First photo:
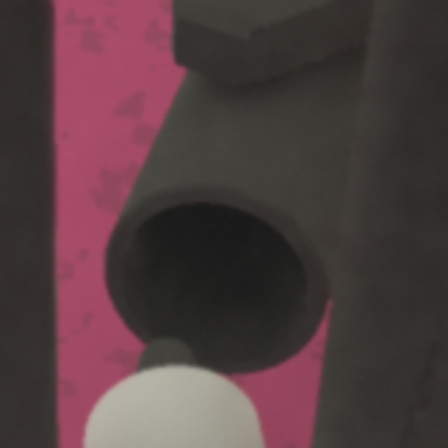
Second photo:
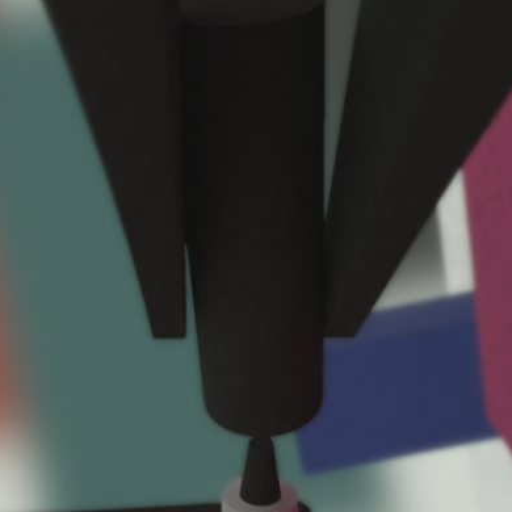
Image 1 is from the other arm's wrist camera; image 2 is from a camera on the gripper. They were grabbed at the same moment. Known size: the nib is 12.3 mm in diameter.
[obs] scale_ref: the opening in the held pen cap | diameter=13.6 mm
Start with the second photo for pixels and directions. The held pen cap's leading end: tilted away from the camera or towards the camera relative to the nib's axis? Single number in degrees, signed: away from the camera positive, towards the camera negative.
+17
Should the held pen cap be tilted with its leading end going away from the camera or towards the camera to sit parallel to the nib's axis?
towards
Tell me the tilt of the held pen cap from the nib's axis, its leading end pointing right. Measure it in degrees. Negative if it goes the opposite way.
+3
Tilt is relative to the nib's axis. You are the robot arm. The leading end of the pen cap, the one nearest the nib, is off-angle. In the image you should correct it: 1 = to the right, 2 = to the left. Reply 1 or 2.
2
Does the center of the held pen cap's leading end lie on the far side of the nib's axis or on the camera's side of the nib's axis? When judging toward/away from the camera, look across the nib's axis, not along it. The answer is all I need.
camera's side
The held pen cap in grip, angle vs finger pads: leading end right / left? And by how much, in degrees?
right, 5°
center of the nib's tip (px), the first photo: [165, 361]
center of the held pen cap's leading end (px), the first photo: [212, 286]
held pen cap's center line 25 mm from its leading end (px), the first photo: [283, 101]
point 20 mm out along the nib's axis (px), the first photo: [152, 209]
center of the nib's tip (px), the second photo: [261, 442]
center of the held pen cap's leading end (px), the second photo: [262, 396]
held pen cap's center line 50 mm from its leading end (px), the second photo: [243, 20]
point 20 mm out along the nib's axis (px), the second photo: [263, 309]
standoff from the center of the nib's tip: 9 mm
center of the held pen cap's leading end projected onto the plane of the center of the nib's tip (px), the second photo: [261, 455]
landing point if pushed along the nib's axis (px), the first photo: [222, 358]
